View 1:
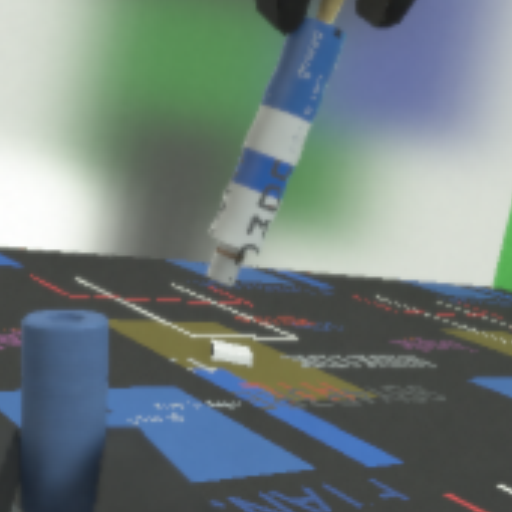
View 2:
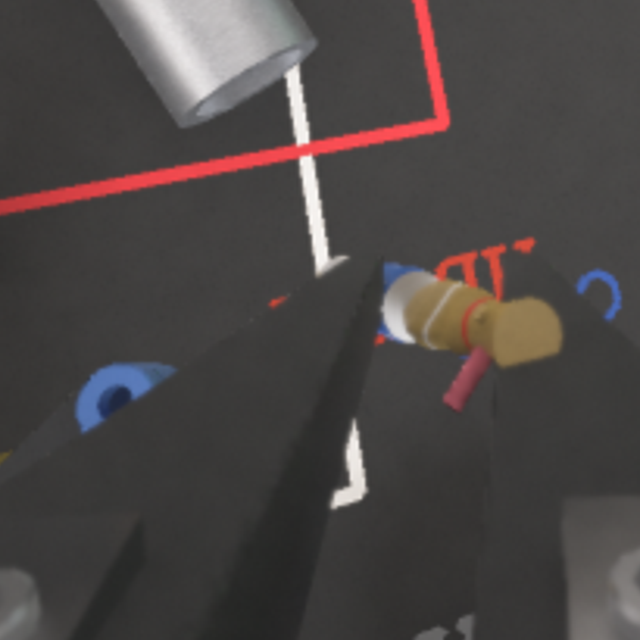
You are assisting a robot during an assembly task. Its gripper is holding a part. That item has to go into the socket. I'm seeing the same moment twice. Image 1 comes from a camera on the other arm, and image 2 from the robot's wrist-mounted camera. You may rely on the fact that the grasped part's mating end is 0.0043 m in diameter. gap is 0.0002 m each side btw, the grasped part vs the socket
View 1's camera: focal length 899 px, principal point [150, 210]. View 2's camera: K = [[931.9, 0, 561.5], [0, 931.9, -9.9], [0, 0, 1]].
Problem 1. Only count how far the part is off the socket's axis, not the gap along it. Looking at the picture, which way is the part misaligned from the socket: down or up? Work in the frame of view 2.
Up
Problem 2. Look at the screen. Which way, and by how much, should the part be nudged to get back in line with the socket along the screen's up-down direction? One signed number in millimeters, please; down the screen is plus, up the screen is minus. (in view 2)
+16.5 mm
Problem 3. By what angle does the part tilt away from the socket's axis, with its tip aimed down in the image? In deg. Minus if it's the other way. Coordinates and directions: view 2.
-8
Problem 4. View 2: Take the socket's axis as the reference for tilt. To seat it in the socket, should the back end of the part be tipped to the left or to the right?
left
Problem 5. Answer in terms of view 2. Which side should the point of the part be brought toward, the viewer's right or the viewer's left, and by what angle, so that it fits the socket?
The viewer's right, 18°
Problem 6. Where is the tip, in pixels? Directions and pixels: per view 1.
[219, 280]
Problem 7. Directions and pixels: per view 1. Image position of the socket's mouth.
[65, 317]
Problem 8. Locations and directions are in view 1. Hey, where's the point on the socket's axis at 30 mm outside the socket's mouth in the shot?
[69, 65]
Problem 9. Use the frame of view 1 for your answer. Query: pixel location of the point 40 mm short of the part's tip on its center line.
[321, 26]
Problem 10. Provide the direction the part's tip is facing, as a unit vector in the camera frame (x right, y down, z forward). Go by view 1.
[-0.36, 0.93, 0.08]
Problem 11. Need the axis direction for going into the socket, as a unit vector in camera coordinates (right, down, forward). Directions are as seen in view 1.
[-0.02, 1.00, 0.08]
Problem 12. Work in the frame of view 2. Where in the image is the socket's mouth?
[115, 402]
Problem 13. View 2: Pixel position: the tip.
[333, 283]
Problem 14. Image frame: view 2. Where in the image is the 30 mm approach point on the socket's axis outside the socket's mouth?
[37, 410]
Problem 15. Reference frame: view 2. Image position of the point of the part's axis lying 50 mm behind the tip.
[445, 314]
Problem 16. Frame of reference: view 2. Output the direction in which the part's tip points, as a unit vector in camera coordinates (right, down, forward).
[-0.45, 0.21, 0.87]
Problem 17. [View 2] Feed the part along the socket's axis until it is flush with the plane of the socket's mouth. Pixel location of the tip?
[333, 283]
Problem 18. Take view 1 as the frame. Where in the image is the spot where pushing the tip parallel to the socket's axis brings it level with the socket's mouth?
[219, 285]
